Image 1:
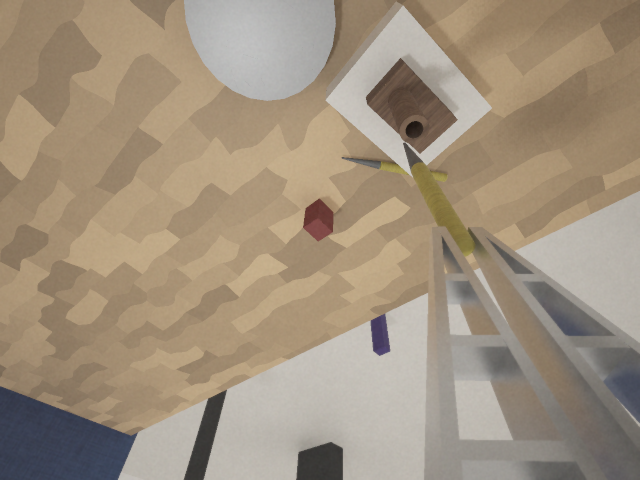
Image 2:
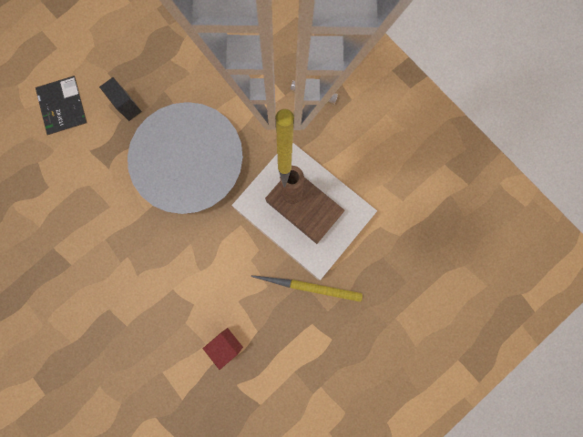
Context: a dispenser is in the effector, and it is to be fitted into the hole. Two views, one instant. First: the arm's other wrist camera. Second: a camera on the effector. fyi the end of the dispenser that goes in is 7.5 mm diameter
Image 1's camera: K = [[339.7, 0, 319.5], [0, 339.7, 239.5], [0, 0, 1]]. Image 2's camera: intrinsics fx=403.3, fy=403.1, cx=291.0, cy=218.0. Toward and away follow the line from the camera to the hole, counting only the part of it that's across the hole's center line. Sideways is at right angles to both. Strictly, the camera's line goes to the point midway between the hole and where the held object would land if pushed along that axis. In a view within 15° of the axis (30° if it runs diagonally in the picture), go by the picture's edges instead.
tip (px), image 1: (404, 143)
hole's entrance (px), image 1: (414, 129)
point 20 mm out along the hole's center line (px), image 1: (421, 144)
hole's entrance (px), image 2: (291, 177)
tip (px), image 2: (284, 186)
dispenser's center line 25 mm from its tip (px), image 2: (284, 174)
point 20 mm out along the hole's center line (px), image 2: (291, 169)
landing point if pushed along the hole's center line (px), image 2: (284, 187)
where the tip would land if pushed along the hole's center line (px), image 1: (403, 141)
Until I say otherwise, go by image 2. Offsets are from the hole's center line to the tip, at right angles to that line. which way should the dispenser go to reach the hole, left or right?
right
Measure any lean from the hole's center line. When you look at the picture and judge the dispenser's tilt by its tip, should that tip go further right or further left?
The tip should go further right.
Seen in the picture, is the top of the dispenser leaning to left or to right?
right
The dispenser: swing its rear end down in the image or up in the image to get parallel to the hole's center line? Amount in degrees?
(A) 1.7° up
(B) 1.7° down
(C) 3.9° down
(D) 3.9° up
C
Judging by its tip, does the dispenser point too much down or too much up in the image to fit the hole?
down
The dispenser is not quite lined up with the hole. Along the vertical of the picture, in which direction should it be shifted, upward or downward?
Upward
